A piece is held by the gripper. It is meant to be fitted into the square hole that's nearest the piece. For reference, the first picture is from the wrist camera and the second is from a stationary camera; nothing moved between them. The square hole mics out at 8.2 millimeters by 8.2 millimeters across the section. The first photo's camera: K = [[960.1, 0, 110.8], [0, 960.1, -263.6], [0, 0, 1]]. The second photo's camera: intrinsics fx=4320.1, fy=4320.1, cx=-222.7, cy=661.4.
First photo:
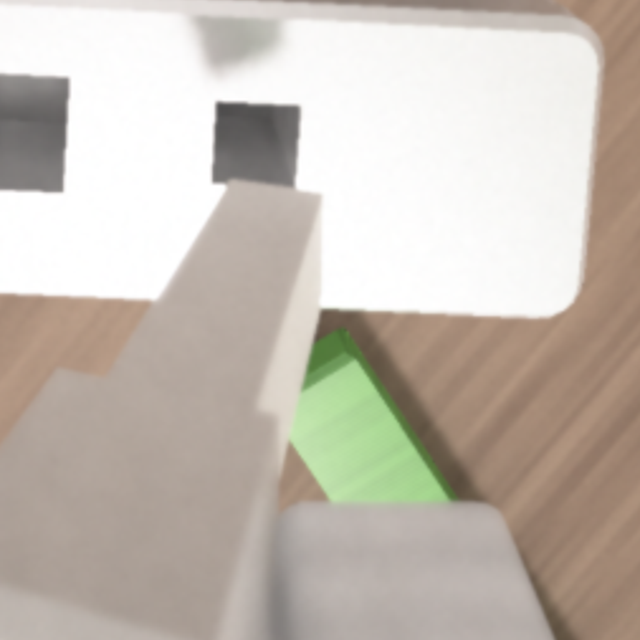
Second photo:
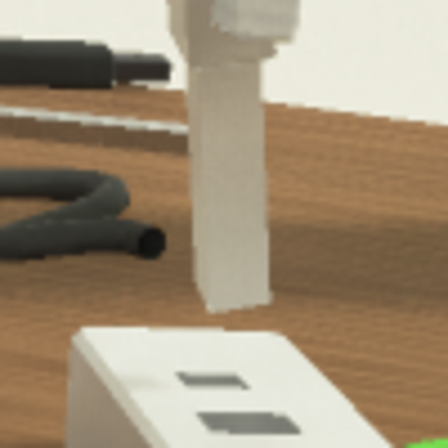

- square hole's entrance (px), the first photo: (255, 144)
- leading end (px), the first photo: (276, 235)
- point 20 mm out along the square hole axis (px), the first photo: (299, 284)
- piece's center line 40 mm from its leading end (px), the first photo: (131, 588)
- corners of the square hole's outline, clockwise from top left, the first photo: (214, 100), (302, 104), (296, 189), (209, 185)
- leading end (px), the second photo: (232, 292)
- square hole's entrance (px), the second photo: (212, 380)
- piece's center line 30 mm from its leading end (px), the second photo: (223, 80)
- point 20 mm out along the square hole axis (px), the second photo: (224, 222)
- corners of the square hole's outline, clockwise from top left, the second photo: (174, 372), (237, 374), (250, 388), (185, 387)
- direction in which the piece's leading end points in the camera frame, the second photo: [0.10, 0.80, 0.59]
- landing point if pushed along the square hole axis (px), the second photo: (225, 381)
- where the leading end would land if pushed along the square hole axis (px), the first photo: (254, 162)
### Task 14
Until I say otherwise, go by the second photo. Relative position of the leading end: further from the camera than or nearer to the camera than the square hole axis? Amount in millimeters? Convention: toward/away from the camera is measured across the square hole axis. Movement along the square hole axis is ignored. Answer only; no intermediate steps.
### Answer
0 mm
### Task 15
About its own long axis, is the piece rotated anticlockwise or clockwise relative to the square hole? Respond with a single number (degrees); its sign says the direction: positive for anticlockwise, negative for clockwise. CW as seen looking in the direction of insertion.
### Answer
3
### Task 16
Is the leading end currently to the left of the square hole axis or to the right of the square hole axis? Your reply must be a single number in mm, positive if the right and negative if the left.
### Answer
2
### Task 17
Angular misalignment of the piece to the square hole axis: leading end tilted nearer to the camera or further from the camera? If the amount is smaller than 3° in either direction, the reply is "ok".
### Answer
further
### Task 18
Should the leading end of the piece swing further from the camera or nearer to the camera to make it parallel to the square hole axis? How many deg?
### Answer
nearer, 21°
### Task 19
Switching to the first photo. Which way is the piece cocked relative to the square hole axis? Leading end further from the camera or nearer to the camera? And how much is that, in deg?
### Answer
further, 17°
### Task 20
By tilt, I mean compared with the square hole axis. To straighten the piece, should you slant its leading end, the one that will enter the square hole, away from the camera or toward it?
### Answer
toward
